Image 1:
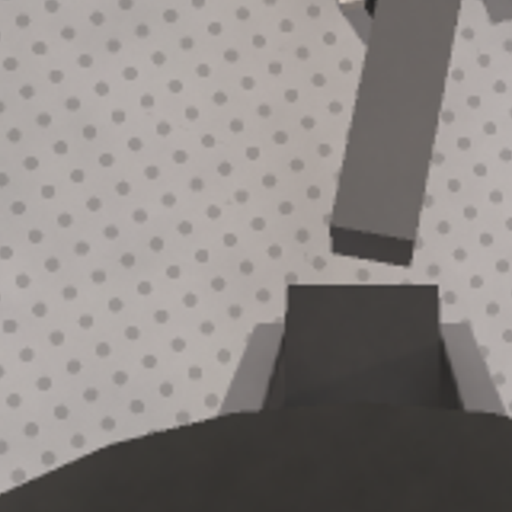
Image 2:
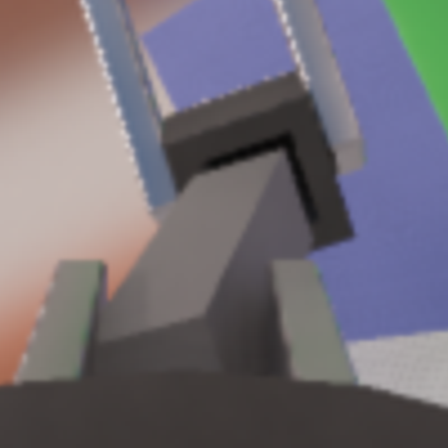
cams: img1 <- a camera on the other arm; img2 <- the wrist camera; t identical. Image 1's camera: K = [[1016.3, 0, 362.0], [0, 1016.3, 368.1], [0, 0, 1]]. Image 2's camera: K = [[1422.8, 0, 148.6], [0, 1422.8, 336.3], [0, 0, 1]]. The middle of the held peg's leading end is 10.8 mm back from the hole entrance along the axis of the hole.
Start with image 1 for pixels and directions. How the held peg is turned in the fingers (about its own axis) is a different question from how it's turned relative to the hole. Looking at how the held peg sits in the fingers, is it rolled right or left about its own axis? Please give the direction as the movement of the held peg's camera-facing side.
Right
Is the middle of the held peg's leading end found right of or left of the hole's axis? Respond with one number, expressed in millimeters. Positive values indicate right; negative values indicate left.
2
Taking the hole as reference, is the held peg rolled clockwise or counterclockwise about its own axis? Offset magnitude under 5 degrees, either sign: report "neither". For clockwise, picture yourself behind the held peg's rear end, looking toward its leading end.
neither
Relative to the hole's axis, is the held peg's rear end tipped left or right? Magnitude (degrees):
Right, 11 degrees
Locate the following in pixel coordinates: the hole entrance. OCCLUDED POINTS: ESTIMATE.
(362, 304)
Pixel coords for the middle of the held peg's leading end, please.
(371, 247)
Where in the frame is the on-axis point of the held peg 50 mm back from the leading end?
(419, 7)
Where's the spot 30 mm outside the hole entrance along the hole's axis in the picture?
(362, 150)
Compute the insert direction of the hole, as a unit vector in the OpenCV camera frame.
[0.00, 0.98, -0.20]
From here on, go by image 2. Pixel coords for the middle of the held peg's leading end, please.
(253, 207)
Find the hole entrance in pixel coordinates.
(259, 191)
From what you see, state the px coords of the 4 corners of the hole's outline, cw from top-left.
(198, 162), (290, 130), (320, 220), (229, 251)
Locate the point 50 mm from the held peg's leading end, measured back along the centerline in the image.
(201, 313)
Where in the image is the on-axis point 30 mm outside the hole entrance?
(269, 230)
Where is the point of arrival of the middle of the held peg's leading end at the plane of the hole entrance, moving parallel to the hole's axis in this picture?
(250, 194)
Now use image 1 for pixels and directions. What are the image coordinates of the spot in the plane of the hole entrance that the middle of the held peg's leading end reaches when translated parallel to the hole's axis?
(371, 304)
